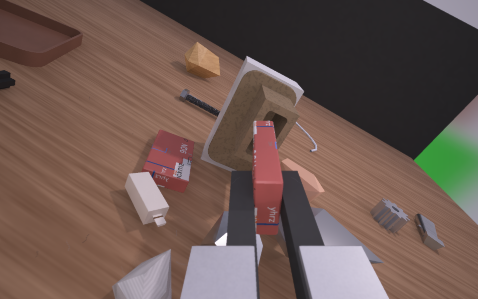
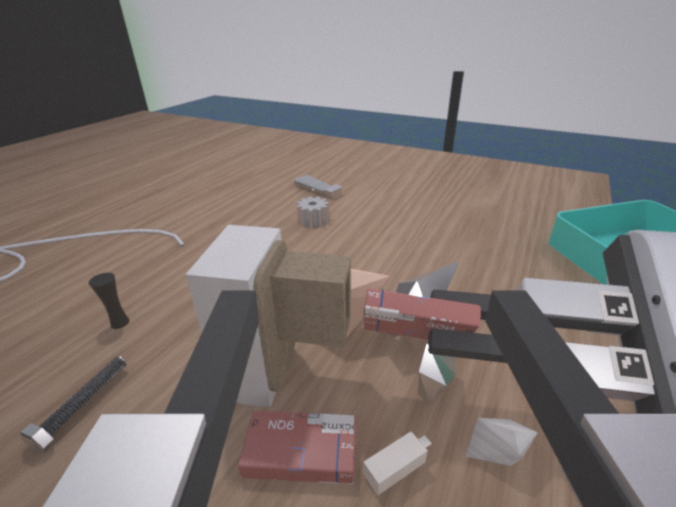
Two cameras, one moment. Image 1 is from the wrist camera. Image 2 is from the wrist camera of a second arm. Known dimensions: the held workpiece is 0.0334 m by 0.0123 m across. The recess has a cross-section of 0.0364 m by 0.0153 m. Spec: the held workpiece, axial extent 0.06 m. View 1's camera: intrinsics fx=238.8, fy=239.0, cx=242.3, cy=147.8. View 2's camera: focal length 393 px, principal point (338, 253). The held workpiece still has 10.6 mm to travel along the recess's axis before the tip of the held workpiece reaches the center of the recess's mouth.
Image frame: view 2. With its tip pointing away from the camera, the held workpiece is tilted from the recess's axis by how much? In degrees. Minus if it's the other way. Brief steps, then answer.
If it were straight, the held workpiece would be seen about 86° from end-on
It's seen about 88° from end-on
Its back end leans 88 - 86 = 2° away from the camera, so its tip points toward the camera
So: -2

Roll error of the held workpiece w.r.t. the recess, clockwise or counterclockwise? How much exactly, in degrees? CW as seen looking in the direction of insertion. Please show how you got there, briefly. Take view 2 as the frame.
Across its tip, its midline runs from (363, 318) to (366, 301)
Matched to the recess, that would run from (363, 315) to (366, 303)
So it's rolled about 27° counterclockwise
So: counterclockwise, 27°

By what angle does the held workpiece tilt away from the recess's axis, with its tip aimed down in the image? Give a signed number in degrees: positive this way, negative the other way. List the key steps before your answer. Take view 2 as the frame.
Tip at (364, 309)
50 mm back along its center line: (453, 323)
If it were straight, that would be at (454, 318)
The difference has a component of 5.0 px down in the image
At about 1.81 px/mm, that's 5.0 / 1.81 = 2.8 mm
Its back end leans asin(2.8 / 50) = 3° that way, so its tip points up in the image
So: -3

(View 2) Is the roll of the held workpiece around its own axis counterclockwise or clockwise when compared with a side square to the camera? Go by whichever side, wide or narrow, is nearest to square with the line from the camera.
clockwise

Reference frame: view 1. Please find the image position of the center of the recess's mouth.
(265, 136)

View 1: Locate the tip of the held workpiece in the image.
(262, 143)

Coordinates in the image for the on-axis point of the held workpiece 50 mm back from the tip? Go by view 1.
(265, 195)

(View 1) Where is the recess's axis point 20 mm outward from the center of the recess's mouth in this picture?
(268, 150)

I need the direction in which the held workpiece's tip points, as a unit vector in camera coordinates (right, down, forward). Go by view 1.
[0.03, -0.52, 0.85]

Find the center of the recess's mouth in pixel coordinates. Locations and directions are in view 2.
(347, 302)

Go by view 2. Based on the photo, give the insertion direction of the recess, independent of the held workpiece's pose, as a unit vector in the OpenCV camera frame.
[-0.98, -0.08, 0.16]

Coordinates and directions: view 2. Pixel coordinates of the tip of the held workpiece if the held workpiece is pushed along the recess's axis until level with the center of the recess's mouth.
(346, 307)

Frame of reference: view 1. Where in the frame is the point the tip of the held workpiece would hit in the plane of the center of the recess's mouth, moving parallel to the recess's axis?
(261, 136)

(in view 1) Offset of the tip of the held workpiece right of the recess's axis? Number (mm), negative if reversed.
-3.2

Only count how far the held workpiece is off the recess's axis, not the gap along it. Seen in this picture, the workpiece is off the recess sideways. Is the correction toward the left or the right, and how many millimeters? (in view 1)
Toward the right, 3.2 mm
